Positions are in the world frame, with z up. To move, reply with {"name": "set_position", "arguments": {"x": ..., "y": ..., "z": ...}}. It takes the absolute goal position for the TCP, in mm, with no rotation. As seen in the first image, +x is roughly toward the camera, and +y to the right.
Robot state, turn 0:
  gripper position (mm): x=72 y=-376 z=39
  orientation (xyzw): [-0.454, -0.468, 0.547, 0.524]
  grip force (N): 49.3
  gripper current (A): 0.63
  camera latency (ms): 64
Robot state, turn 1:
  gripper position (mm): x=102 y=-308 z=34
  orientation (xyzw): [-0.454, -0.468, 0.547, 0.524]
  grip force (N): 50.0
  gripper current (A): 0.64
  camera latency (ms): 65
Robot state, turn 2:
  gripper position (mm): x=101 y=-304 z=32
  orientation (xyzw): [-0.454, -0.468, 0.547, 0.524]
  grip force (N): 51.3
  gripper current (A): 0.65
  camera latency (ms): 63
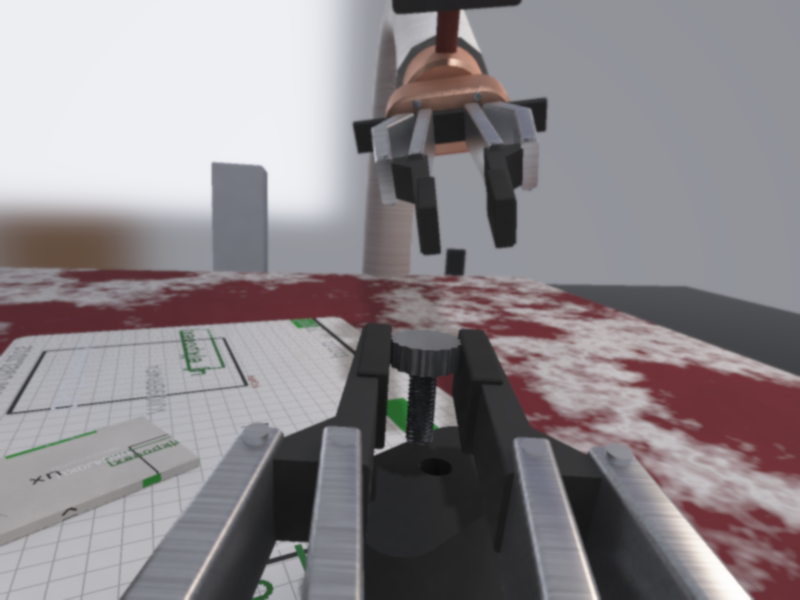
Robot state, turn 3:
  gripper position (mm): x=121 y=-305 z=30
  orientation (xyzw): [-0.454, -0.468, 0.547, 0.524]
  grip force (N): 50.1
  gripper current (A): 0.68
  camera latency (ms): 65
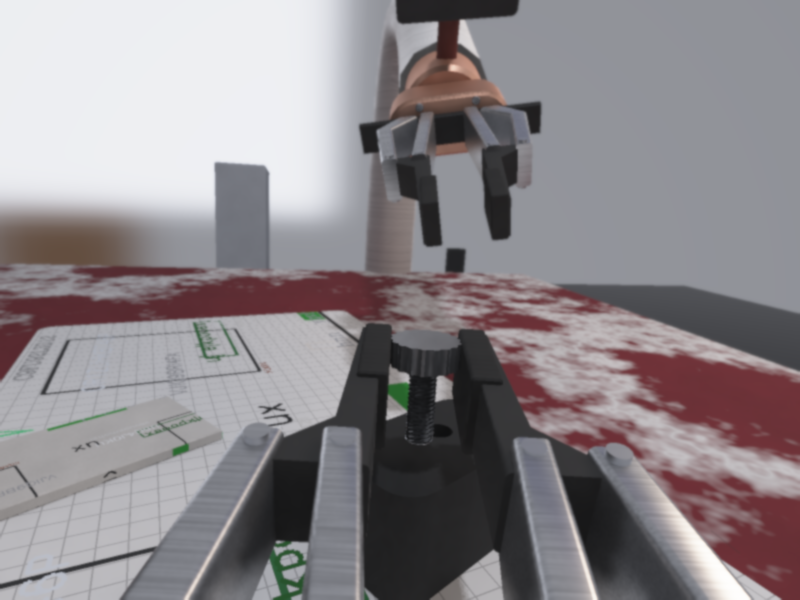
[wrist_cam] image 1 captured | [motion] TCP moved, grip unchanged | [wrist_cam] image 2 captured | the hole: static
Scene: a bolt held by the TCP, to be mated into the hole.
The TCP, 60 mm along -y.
{"name": "set_position", "arguments": {"x": 121, "y": -365, "z": 30}}

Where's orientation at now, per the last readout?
[-0.454, -0.468, 0.547, 0.524]

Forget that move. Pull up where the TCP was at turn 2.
x=101 y=-304 z=32

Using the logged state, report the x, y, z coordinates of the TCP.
x=121 y=-305 z=30
